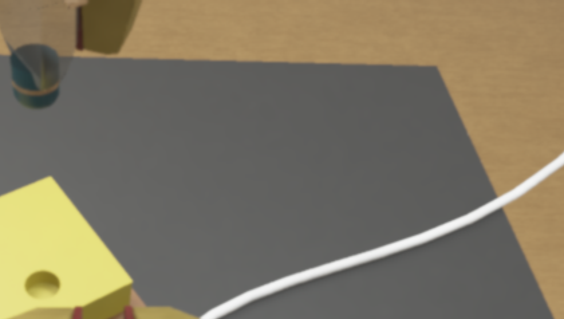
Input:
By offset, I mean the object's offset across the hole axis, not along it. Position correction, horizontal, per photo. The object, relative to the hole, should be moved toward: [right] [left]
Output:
Left
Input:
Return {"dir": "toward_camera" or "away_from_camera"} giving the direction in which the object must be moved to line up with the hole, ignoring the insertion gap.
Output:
{"dir": "toward_camera"}
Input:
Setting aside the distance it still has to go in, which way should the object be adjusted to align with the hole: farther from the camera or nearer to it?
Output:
Nearer
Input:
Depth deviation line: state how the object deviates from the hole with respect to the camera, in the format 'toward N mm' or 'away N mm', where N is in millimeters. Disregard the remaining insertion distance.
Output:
away 3.4 mm
